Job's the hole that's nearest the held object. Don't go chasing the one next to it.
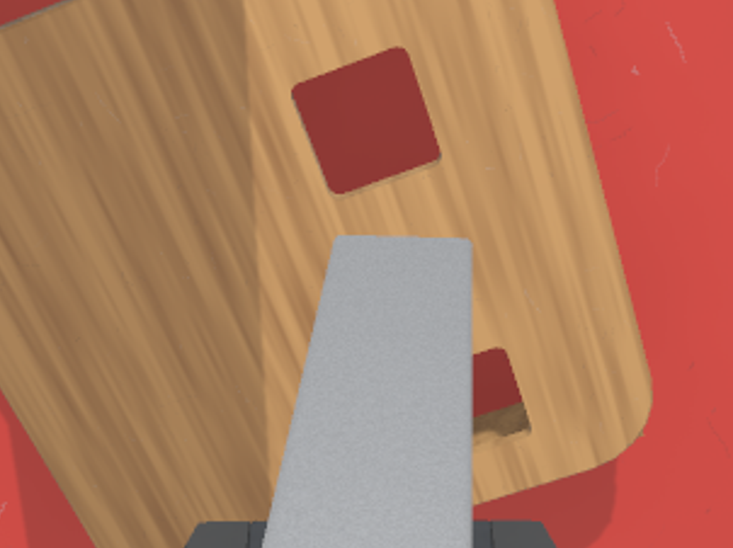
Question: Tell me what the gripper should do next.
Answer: Tilt the held object's back end 4° right, pivoting on its tip. Twist it 20° counterclockwise, as seen from its back end. Shift the held object 3.4 mm left and 8.5 mm toward the camera. Then slide it straight in.
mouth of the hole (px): (367, 126)
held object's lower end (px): (402, 301)
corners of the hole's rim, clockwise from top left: (287, 87), (405, 42), (444, 163), (332, 203)
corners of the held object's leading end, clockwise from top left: (333, 234), (472, 238), (466, 365), (336, 361)
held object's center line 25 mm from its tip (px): (391, 398)
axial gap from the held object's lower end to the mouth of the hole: 45.2 mm
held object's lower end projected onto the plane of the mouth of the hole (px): (392, 182)
